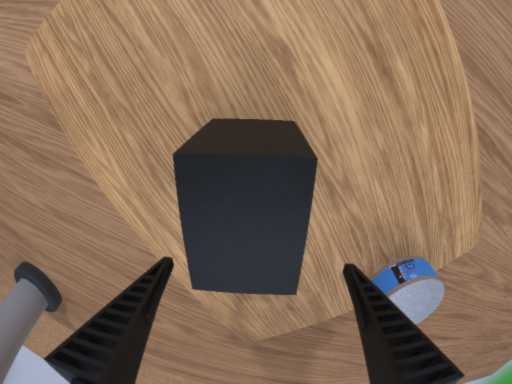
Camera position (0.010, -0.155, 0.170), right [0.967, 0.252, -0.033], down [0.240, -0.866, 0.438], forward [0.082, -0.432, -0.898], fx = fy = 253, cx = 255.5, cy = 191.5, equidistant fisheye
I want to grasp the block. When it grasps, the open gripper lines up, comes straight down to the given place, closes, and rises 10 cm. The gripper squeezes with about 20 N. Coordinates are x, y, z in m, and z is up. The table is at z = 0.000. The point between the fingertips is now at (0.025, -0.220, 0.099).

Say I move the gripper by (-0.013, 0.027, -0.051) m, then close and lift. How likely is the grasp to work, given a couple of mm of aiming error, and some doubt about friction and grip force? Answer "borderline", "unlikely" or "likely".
likely

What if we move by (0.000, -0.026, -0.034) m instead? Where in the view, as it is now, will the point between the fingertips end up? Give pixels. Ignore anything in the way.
(246, 258)

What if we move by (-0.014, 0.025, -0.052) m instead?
(246, 154)

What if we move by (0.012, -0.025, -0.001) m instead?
(269, 308)

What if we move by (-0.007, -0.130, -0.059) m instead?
(214, 320)
